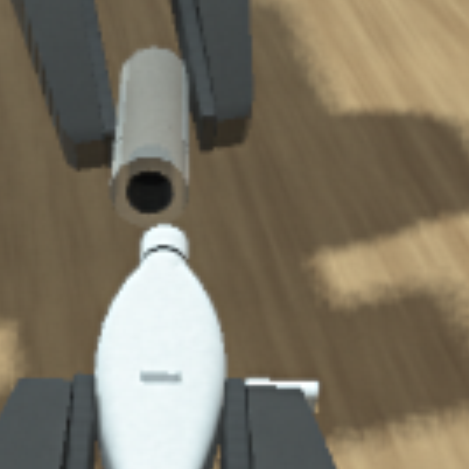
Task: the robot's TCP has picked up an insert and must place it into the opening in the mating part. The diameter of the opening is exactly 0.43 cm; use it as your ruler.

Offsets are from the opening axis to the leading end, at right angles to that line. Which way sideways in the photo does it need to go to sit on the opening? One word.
left
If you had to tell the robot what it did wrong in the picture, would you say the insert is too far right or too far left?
I'd say it's too far right.
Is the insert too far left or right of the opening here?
right
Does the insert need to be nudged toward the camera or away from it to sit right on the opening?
Away from it
